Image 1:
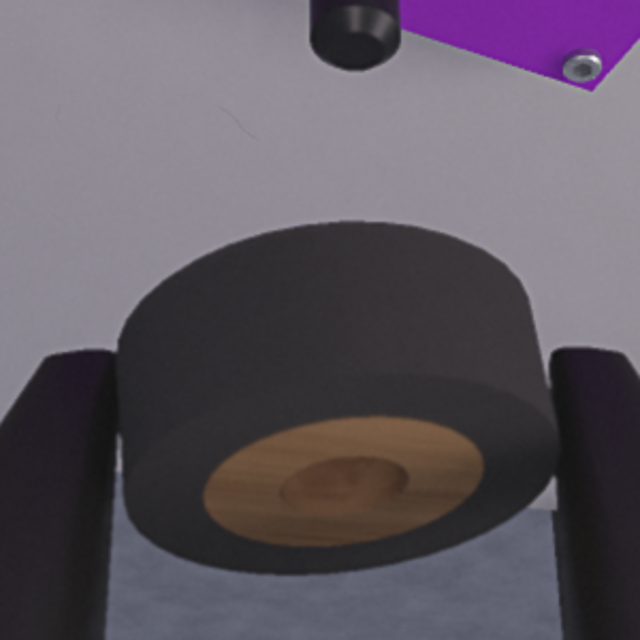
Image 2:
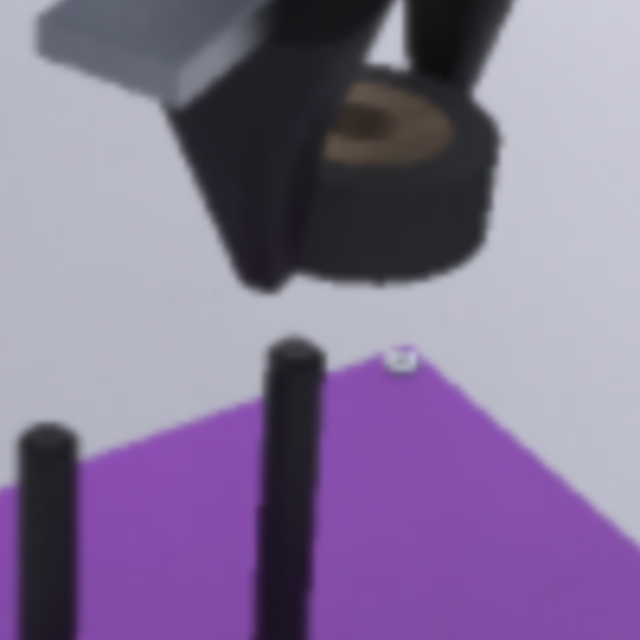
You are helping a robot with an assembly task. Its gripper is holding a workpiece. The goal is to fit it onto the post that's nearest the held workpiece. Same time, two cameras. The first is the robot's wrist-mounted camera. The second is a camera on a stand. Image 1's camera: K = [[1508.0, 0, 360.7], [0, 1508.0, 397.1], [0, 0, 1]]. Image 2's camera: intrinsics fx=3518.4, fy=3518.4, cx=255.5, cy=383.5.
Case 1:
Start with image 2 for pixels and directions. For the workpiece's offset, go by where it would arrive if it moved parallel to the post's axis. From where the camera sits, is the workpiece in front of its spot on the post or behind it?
in front

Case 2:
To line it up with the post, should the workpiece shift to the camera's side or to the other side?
the other side

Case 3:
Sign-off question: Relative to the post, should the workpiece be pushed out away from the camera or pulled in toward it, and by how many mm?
Out away from the camera, 6.9 mm

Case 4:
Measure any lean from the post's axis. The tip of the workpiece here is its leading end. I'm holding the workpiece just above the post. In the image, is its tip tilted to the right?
No

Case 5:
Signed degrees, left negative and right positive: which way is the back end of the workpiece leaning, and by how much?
+3°

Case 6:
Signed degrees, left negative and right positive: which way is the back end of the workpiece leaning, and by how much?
+3°

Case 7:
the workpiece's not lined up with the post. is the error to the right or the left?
to the right

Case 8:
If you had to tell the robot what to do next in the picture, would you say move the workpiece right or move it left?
I'd say move it left.

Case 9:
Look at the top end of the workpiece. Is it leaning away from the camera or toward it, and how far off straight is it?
Away from the camera, 5 degrees

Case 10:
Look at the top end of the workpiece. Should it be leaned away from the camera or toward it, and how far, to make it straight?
Toward the camera, 5 degrees
